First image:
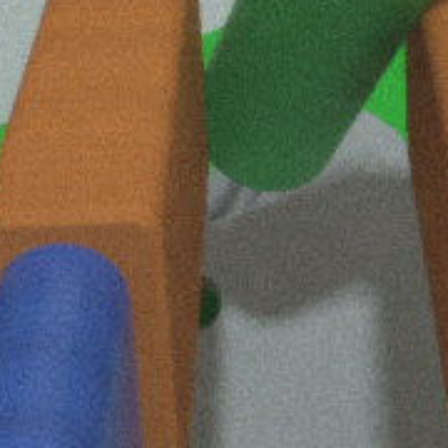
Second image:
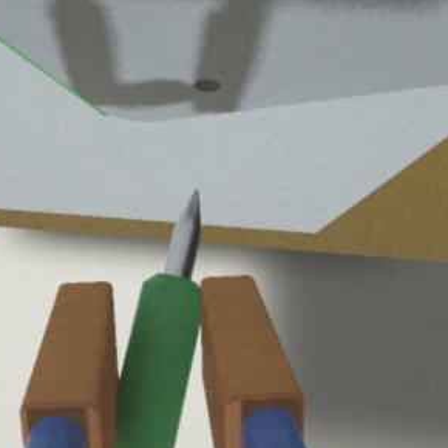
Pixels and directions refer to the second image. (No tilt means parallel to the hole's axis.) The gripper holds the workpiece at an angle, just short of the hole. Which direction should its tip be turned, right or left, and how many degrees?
Left, 9 degrees
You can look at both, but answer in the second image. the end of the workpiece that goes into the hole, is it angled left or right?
right
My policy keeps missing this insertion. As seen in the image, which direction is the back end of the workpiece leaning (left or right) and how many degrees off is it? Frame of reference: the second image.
Left, 9 degrees
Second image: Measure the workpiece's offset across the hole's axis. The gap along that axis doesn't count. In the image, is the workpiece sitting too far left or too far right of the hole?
Left
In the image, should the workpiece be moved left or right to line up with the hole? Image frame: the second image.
Right
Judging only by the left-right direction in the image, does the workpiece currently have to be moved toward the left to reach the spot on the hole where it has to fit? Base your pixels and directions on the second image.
No
